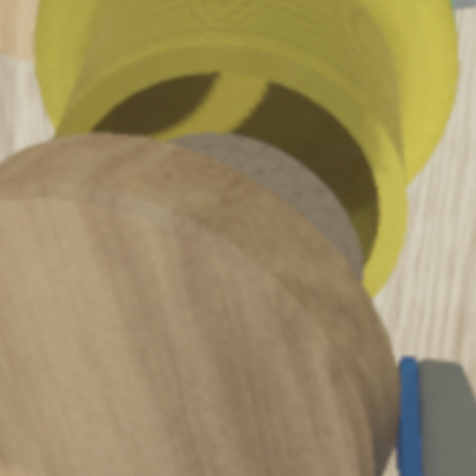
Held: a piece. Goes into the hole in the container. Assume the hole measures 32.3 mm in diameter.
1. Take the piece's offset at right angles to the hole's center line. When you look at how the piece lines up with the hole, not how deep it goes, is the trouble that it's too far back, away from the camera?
Yes

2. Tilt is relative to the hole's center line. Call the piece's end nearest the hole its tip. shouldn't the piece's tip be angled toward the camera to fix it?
no

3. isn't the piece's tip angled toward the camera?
yes

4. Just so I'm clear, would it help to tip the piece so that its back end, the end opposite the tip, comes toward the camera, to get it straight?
Yes

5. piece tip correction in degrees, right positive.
-18

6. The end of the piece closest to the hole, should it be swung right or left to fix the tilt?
It should be swung left.

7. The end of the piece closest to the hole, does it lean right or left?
It leans right.

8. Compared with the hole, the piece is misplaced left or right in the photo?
Right

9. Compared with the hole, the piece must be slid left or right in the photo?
Left

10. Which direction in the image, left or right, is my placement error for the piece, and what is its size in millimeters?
Right, 1.8 mm
